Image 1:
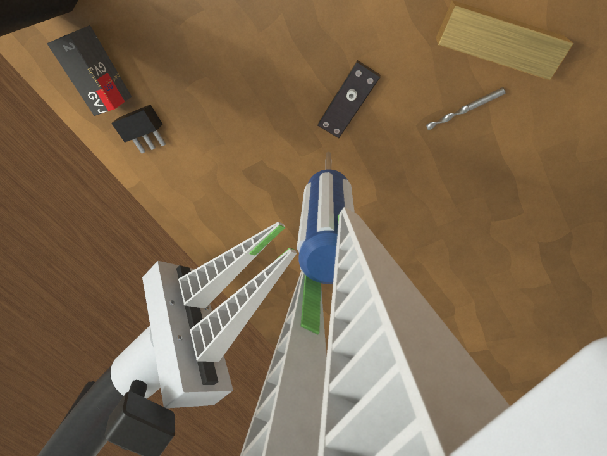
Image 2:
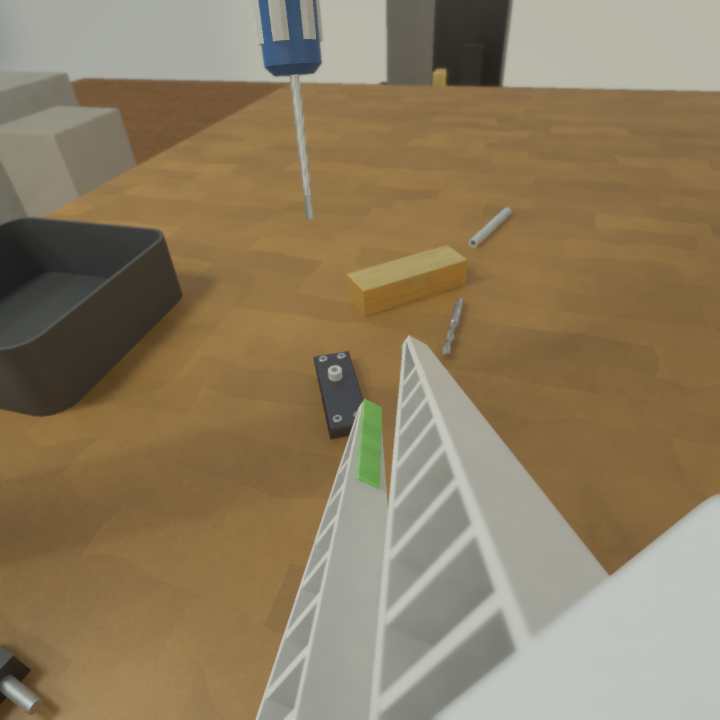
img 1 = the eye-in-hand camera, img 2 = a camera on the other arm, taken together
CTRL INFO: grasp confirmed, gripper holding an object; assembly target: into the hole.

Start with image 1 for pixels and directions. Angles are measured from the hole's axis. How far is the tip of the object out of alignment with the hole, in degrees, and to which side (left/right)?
5 degrees, left
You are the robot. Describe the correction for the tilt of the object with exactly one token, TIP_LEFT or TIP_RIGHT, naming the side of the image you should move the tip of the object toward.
TIP_RIGHT
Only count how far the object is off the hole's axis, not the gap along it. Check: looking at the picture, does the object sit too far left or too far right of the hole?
Too far left
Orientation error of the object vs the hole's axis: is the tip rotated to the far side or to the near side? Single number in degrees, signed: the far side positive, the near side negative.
11
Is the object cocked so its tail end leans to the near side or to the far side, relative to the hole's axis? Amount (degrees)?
Near side, 11°
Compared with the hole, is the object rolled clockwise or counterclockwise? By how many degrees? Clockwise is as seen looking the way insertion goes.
Can't tell exactly from this view: somewhere between 12° clockwise and 38° counterclockwise. I'd look again from closer, or from another side.
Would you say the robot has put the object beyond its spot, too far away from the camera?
Yes
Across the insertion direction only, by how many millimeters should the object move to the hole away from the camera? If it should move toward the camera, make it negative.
-4 mm
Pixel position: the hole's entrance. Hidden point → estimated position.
(351, 96)
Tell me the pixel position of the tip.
(328, 154)
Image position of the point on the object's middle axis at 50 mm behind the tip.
(328, 186)
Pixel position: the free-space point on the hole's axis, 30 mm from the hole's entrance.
(347, 111)
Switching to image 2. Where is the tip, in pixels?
(310, 219)
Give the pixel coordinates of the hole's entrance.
(334, 369)
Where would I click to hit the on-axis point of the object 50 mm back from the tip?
(295, 81)
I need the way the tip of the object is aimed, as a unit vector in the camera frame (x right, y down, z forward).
[0.07, 0.88, 0.46]
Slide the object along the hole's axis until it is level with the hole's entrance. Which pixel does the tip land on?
(328, 377)
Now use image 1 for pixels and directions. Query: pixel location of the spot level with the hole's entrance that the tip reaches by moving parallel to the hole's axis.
(342, 99)
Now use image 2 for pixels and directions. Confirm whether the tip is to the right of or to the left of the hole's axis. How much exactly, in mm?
Left, 4 mm
